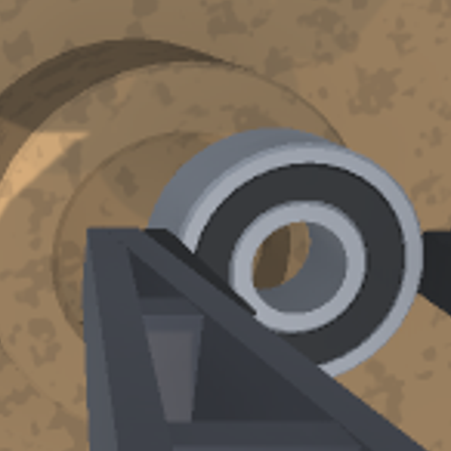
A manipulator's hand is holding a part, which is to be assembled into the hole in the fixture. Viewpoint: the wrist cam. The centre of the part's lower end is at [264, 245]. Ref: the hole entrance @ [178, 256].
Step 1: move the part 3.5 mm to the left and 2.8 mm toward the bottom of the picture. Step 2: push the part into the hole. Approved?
Yes. It's already straight, so go ahead.
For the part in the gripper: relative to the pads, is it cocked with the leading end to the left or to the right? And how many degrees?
0°
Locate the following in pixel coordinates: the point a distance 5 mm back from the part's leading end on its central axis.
[295, 265]
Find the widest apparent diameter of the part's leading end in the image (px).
246 px
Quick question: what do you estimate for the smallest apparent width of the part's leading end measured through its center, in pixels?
223 px
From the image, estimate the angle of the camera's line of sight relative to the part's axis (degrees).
29°
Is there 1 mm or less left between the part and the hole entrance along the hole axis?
no
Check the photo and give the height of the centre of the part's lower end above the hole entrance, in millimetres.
6.9 mm
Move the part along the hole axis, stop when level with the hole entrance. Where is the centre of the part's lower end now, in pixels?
[225, 220]
